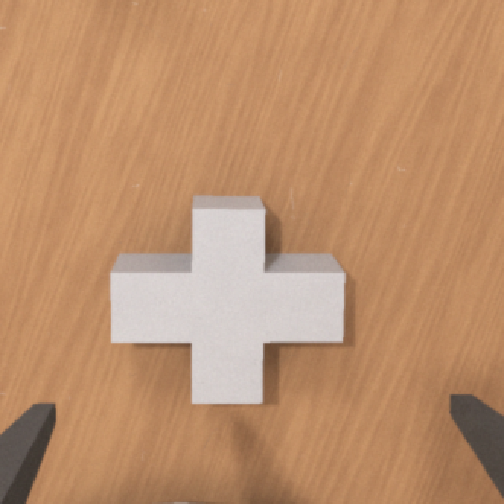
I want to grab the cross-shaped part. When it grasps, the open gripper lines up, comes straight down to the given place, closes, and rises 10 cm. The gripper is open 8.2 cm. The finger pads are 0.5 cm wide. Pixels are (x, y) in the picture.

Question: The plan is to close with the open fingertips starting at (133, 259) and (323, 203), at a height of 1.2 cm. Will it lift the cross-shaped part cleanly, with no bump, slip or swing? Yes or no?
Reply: No
